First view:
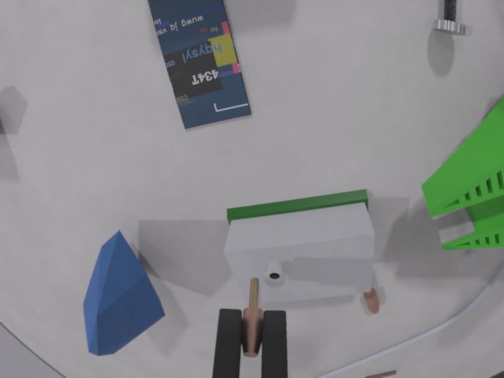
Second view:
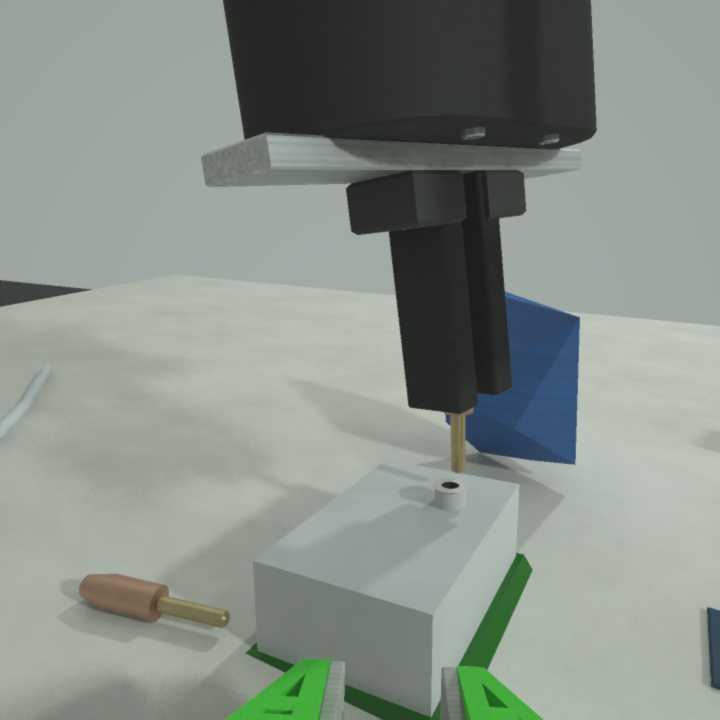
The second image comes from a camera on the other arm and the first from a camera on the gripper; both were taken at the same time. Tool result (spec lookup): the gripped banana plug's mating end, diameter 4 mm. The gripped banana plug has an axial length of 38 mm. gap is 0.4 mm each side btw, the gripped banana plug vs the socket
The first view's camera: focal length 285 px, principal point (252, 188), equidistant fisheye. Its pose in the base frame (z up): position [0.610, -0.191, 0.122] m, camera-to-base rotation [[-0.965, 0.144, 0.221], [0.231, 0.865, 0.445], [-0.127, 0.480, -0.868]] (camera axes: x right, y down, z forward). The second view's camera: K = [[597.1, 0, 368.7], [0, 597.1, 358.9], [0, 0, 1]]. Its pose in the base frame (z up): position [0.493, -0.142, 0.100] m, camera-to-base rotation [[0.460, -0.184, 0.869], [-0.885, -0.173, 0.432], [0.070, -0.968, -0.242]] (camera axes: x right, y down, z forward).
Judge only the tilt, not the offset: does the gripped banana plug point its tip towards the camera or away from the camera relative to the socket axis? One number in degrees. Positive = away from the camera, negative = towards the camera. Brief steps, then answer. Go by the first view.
If it were straight, the gripped banana plug would be seen about 52° from end-on
It's seen about 52° from end-on
Its rear end leans 52 - 52 = 0°
Answer: 0
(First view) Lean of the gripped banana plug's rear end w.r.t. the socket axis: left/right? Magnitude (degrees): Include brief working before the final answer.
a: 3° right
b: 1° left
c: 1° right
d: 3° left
Tip at (254, 279)
30 mm back along its center line: (251, 336)
If it were straight, that would be at (247, 336)
The difference has a component of 4.4 px right
At about 2.52 px/mm, that's 4.4 / 2.52 = 1.7 mm
Its rear end leans asin(1.7 / 30) = 3° that way, so its tip points left
Answer: a
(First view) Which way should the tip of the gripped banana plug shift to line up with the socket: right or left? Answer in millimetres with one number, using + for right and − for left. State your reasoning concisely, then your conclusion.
Tip at (254, 279), socket at (274, 276)
Gap along the axis ≈ 0.2 mm
Pushed straight in, it lands at (254, 278)
Its miss has a component of 19.2 px left
Scale that way ≈ 2.17 px/mm
Offset = 19.2 / 2.17 = 8.8 mm
Answer: 8.8
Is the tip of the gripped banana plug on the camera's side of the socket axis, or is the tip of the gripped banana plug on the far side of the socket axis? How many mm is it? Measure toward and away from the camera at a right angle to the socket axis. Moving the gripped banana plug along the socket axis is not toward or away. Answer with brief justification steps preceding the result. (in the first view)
The first view: tip at (254, 279), socket at (274, 276)
The second view: tip at (458, 471), socket at (450, 485)
Let g be the gap along the axis, d the offset away from the first view's camera, and s the offset to the right in the first view
s ≈ -8.8 mm
In the first view it looks 2.2 mm out along the axis: 0.78 g + 0.63 d + 0.03 s = 2.2
In the second view it looks 2.2 mm across the axis (right is positive): -0.82 d - 0.57 s = 2.2
Solving: g = 0.4 mm, d = 3.4 mm
Answer: Far side, 3.4 mm
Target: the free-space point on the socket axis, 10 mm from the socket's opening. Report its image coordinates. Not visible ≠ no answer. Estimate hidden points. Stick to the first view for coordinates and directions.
(273, 293)
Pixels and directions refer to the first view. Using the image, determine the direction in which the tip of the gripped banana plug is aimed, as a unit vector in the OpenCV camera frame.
[0.05, -0.56, 0.83]
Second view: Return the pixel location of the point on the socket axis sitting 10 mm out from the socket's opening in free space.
(451, 449)
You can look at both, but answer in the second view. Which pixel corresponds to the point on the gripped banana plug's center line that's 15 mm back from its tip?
(457, 420)
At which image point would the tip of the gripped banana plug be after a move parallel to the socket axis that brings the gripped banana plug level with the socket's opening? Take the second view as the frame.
(458, 472)
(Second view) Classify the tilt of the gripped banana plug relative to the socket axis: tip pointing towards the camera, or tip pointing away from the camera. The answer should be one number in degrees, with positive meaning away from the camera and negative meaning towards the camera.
3
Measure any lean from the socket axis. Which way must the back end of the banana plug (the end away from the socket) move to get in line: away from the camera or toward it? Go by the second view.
Away from the camera
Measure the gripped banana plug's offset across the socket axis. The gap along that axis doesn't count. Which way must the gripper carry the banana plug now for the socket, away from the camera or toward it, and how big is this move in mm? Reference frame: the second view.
Toward the camera, 9.3 mm.
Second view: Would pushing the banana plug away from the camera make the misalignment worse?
Yes
